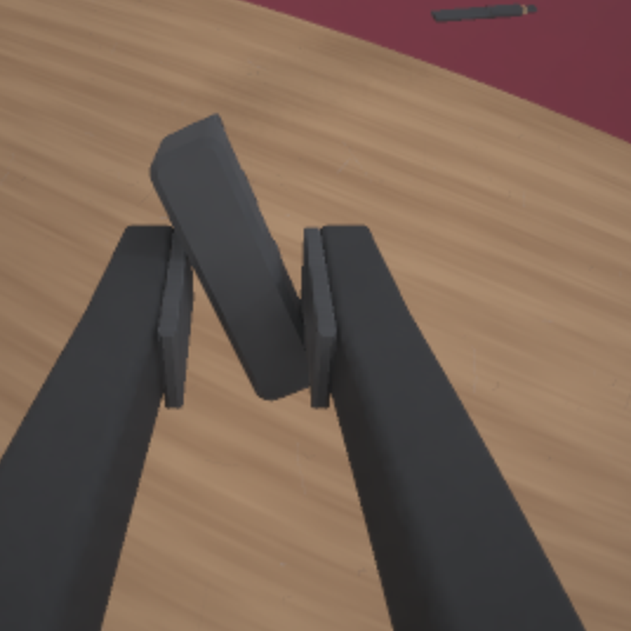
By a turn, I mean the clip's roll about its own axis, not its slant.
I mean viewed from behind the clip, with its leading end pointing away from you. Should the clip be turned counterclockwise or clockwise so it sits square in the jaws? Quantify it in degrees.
Clockwise, 23°

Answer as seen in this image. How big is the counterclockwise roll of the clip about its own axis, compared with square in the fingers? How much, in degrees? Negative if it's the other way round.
23
